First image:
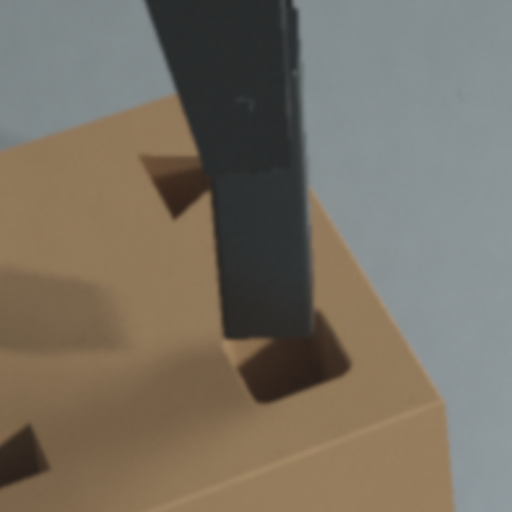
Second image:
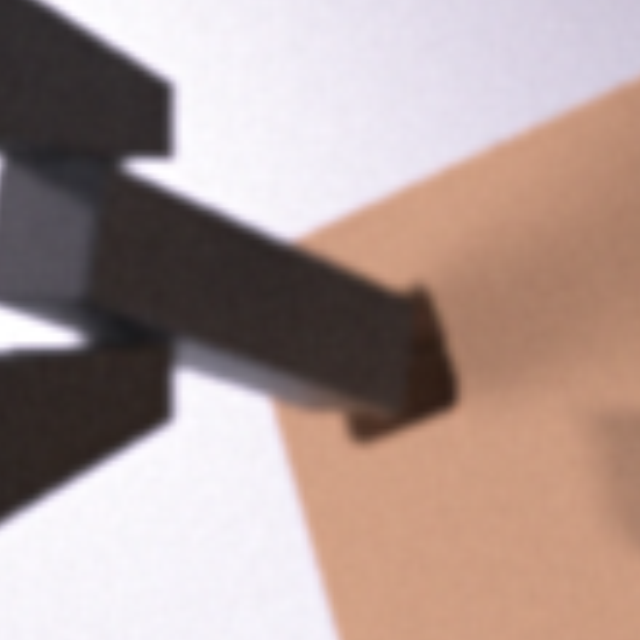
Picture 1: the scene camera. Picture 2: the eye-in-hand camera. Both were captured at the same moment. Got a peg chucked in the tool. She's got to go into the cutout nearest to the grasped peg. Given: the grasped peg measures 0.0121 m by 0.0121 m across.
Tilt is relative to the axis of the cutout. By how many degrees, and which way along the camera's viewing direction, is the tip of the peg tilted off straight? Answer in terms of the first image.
8° away from the camera
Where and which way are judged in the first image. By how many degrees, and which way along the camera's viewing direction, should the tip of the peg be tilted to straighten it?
8° toward the camera
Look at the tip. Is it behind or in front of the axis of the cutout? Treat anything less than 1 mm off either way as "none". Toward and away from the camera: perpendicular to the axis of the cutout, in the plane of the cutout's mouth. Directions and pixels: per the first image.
none
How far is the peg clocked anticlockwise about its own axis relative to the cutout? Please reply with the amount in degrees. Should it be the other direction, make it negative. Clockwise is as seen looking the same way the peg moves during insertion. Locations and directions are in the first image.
-22
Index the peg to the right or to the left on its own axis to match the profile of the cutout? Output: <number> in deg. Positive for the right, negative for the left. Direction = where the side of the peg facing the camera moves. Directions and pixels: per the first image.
+22
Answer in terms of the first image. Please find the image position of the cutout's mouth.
(287, 354)
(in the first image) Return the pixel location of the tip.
(268, 304)
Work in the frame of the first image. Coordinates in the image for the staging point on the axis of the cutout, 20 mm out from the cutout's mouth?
(273, 243)
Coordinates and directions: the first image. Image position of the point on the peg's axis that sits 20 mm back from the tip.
(261, 203)
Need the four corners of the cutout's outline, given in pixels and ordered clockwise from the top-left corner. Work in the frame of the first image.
(221, 339), (315, 305), (353, 370), (257, 406)
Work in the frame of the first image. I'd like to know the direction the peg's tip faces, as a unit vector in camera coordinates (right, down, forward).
[-0.01, 0.79, 0.61]
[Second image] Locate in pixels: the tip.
(359, 354)
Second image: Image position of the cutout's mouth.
(390, 366)
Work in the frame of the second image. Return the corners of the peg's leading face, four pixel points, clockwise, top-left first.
(315, 295), (418, 295), (404, 416), (300, 412)
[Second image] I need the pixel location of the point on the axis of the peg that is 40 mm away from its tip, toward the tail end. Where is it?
(113, 259)
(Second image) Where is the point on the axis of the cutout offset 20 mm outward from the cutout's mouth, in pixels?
(295, 353)
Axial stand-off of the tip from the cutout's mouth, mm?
10.0 mm
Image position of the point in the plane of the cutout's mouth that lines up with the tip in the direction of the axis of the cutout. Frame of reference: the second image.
(404, 361)
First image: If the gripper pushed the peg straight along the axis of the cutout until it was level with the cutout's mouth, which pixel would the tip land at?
(275, 359)
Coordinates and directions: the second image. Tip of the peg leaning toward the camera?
Yes
